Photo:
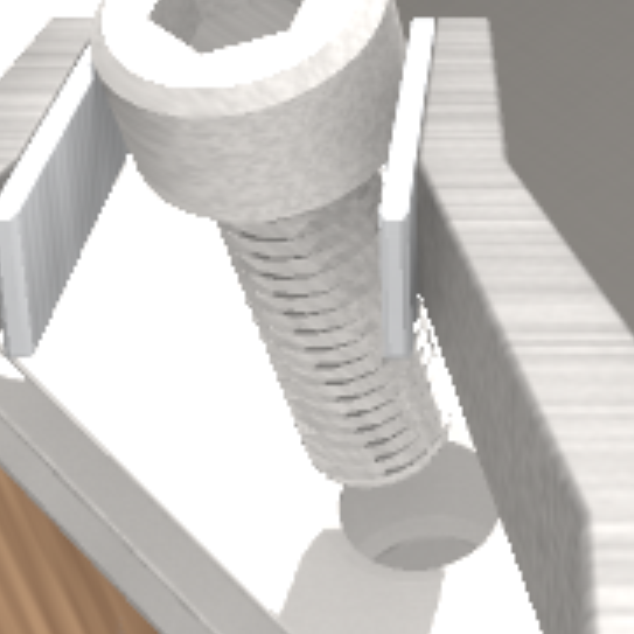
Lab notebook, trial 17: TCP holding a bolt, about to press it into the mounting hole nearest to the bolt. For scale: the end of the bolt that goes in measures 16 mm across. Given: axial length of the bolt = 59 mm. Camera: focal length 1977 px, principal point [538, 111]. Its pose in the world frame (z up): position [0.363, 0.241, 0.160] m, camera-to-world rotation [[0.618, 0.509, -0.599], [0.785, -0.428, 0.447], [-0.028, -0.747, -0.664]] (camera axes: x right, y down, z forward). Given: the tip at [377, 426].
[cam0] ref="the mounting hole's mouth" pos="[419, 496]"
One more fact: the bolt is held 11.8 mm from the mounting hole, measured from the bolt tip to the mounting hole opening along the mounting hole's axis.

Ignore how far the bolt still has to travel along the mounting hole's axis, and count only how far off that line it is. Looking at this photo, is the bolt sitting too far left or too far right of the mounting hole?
It's sitting too far left.
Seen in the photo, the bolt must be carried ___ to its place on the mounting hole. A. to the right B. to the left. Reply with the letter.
A
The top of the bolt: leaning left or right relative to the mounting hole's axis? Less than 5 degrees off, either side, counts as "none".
left
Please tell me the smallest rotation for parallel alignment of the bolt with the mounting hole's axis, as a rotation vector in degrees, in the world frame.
[-7, 1, 0]
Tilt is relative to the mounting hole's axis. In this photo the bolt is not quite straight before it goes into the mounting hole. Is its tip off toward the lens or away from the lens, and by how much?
Away from the lens, 2°
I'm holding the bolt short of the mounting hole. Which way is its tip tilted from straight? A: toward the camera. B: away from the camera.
B
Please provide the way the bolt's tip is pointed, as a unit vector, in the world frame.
[0.02, 0.12, -0.99]
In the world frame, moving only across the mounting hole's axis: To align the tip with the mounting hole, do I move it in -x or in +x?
+x
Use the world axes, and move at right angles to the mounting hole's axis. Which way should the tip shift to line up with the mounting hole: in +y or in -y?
+y
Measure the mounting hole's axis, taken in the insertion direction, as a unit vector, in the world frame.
[0.00, 0.00, -1.00]
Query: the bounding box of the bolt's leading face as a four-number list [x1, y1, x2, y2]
[307, 369, 447, 486]
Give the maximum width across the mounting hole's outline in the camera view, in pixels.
165 px
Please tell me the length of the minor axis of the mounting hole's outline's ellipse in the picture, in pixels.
132 px
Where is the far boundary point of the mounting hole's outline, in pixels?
[411, 432]
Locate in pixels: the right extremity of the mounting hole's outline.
[501, 485]
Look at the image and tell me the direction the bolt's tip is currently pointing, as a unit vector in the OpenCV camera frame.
[0.14, 0.70, 0.70]
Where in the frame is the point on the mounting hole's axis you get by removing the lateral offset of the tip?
[411, 424]
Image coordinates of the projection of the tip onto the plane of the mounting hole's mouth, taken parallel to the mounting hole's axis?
[386, 498]
